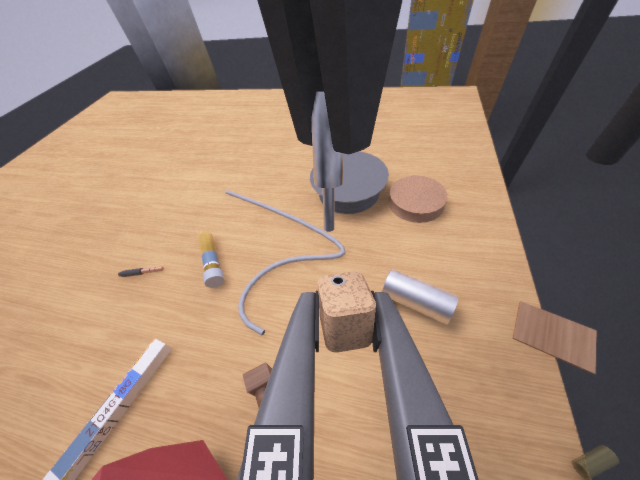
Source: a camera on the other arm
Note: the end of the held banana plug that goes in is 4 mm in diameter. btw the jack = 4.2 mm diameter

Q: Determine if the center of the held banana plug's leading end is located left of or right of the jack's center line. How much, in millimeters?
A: 3.2 mm left
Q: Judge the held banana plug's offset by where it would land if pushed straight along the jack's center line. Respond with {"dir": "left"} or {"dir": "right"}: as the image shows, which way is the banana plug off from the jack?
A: {"dir": "left"}
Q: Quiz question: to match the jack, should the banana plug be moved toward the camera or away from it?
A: Away from it
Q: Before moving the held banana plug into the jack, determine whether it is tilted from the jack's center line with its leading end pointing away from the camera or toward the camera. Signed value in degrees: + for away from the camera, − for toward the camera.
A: 0
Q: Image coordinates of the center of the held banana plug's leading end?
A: x=329, y=230
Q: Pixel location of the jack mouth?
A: x=338, y=280
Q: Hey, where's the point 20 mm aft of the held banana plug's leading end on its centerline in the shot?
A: x=328, y=177
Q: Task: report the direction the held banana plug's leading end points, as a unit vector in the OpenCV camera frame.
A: [0.03, 0.85, 0.53]
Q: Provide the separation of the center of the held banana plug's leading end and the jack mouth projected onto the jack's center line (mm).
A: 25.4
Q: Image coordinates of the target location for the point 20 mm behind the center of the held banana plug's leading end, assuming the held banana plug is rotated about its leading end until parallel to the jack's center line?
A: x=327, y=177
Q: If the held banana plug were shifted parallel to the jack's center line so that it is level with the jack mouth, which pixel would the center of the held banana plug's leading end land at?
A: x=330, y=282
